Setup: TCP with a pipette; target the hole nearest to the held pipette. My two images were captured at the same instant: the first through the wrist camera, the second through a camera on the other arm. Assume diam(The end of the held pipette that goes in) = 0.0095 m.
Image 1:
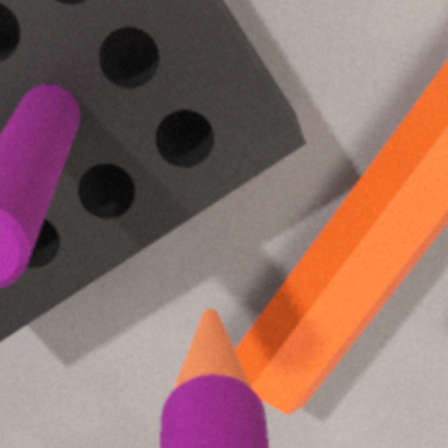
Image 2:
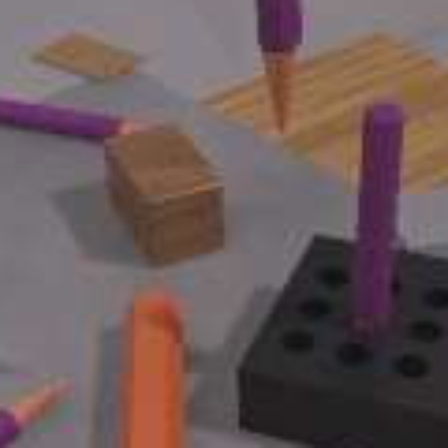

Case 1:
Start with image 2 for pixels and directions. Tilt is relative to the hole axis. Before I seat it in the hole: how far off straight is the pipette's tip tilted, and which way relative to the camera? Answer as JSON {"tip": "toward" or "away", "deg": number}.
{"tip": "toward", "deg": 2}

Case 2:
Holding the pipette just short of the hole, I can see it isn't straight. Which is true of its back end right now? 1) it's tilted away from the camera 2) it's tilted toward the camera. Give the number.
1

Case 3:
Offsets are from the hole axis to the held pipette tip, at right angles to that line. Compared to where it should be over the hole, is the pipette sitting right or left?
left

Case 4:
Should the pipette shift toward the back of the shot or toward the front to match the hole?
Toward the front

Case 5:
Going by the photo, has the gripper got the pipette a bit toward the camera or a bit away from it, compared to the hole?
A bit away from the camera, 0.9 mm.

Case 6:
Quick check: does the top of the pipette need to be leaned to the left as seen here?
No.

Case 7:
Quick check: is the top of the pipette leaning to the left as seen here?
Yes.
